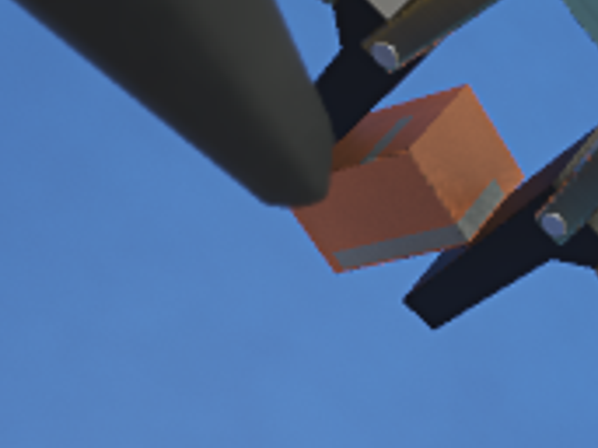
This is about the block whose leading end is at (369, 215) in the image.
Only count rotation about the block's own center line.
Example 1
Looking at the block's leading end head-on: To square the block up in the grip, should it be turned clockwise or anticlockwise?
Anticlockwise
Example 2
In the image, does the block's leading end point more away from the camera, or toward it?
Toward
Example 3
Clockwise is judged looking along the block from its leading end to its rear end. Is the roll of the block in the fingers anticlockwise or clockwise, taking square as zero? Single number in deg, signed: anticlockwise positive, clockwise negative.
-19
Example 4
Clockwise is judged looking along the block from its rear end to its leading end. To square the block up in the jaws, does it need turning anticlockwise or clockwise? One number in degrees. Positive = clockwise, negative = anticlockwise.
19
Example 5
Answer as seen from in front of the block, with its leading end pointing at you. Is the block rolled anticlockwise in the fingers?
No
